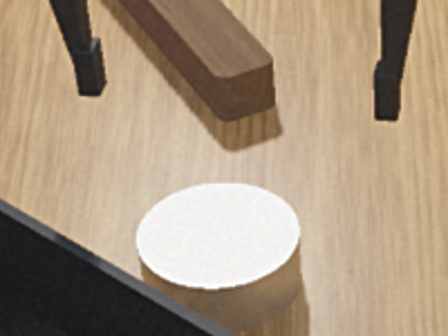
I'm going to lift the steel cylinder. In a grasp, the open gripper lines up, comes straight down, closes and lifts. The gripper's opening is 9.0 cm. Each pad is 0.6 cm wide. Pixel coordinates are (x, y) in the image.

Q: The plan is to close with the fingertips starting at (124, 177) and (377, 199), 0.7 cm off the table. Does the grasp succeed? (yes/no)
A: no
